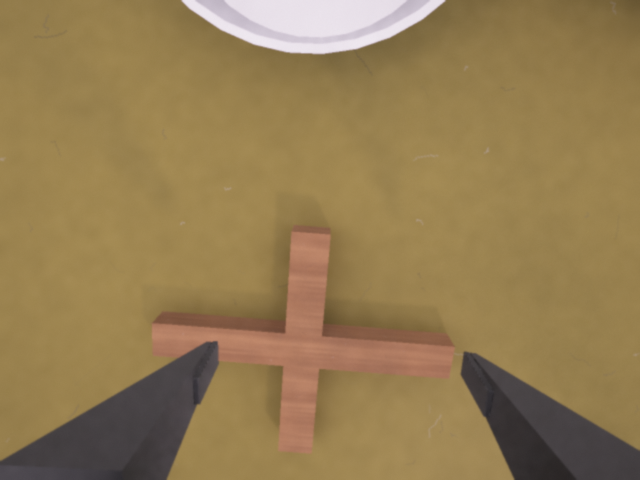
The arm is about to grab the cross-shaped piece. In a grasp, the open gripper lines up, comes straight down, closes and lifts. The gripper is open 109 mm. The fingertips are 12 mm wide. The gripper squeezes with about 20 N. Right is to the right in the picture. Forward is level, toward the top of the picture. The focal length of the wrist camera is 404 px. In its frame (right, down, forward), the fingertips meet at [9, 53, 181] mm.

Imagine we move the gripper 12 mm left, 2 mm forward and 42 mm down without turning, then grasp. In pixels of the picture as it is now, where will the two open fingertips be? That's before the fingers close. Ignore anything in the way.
[216, 309] and [415, 317]

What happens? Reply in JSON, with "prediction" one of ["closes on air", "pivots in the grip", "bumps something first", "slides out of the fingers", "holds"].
{"prediction": "holds"}

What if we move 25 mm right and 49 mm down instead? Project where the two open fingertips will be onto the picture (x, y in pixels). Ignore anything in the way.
[285, 307] and [479, 315]
